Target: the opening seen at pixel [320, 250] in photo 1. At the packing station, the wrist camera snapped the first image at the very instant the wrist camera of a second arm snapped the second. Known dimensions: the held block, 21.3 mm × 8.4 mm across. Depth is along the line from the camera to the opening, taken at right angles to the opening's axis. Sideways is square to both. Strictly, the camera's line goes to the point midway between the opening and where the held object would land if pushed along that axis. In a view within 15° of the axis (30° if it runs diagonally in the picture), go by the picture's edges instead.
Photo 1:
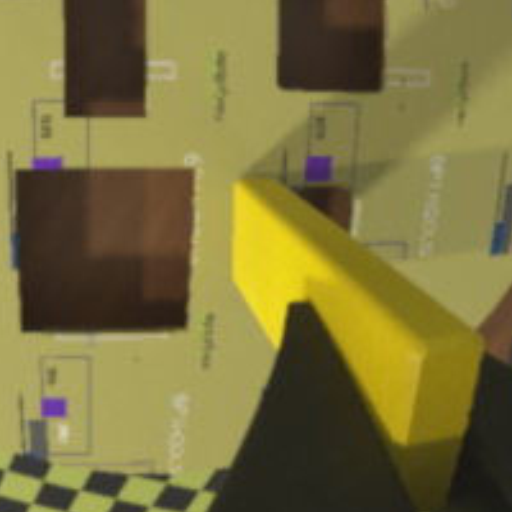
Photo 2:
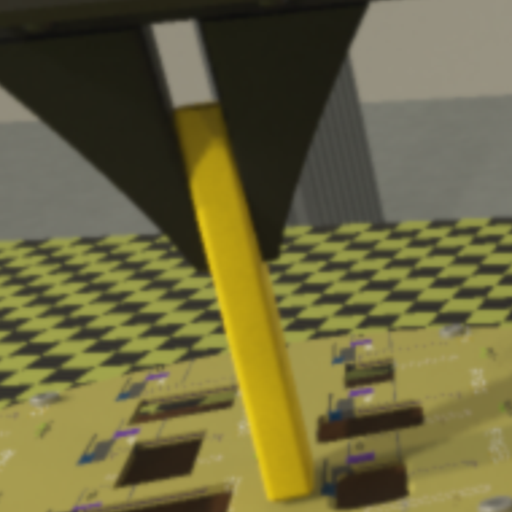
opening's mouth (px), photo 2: (371, 481)
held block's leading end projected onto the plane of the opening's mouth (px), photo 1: (252, 228)
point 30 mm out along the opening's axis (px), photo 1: (378, 312)
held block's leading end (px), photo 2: (292, 485)
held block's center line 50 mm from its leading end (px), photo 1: (347, 336)
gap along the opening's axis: 0.6 mm
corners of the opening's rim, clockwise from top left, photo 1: (293, 187), (357, 186), (342, 307), (282, 311)
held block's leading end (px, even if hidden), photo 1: (253, 229)
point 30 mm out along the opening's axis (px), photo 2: (337, 336)
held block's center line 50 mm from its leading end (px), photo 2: (232, 235)
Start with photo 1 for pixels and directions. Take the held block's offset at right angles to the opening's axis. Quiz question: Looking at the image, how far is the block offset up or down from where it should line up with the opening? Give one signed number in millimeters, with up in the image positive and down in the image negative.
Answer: +5.0 mm
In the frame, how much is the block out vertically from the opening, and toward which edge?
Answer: 5.0 mm, toward the top edge
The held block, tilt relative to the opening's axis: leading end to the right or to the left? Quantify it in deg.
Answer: 0 deg
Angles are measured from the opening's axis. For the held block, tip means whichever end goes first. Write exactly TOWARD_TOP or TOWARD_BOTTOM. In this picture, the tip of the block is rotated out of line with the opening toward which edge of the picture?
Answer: TOWARD_BOTTOM
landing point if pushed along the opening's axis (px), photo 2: (293, 488)
